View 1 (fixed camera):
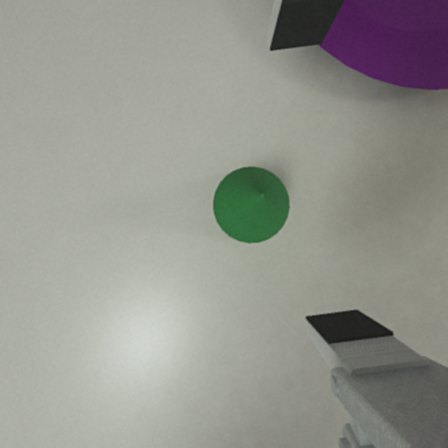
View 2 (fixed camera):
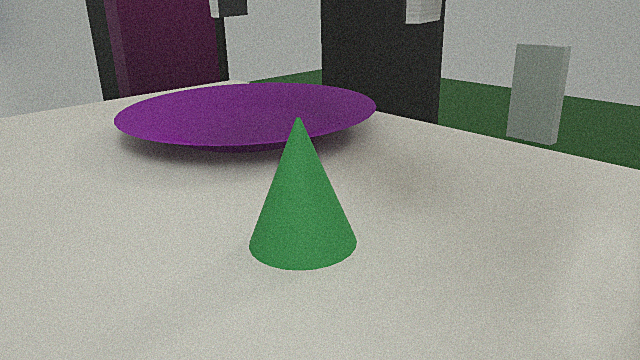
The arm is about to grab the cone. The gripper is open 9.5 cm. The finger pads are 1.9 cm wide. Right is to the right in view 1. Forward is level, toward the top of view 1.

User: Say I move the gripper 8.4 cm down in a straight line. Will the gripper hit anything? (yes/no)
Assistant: no
